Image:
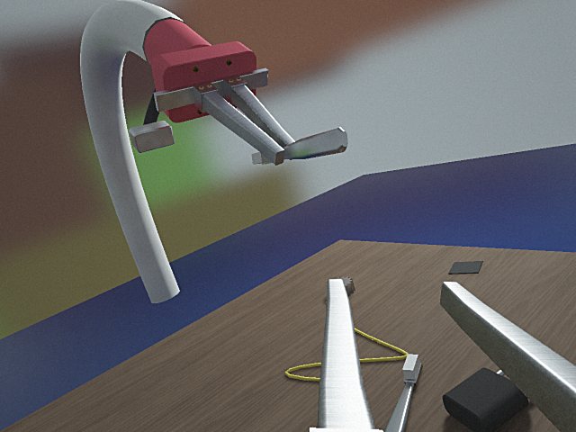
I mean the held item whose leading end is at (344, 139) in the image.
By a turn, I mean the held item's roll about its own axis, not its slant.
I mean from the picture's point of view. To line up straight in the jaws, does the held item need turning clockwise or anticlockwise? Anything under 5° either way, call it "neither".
anticlockwise
